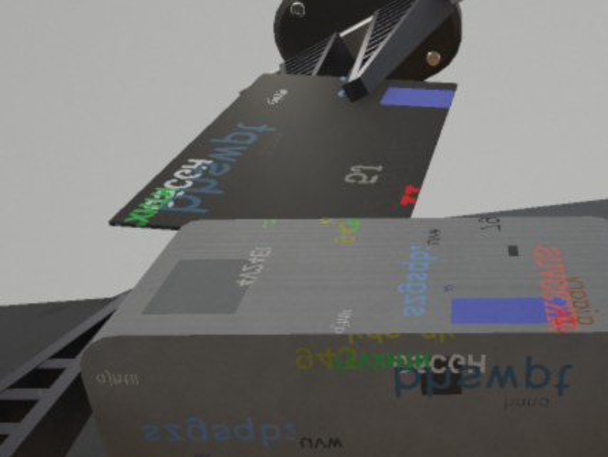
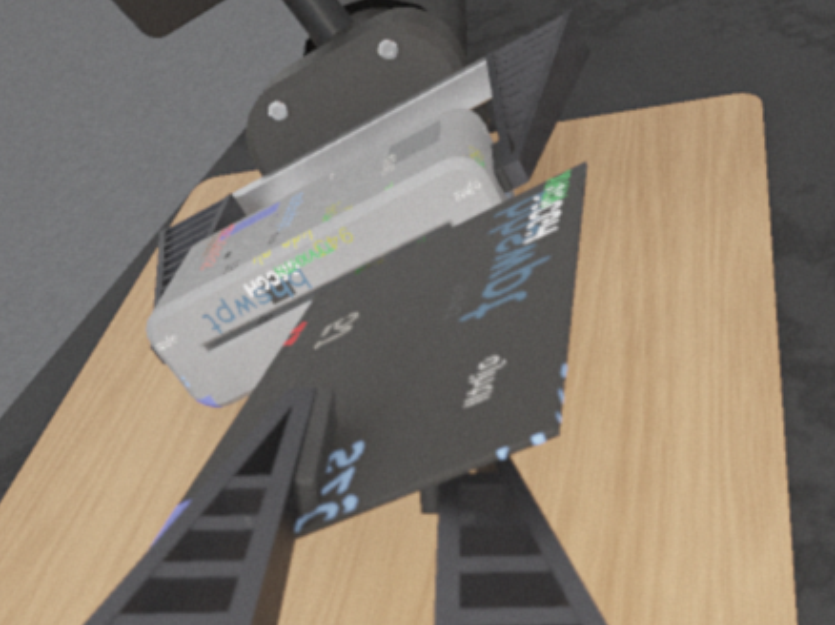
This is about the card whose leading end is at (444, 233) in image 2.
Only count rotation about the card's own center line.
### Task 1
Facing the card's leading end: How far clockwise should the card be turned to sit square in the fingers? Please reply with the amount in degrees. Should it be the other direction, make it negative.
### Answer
-28
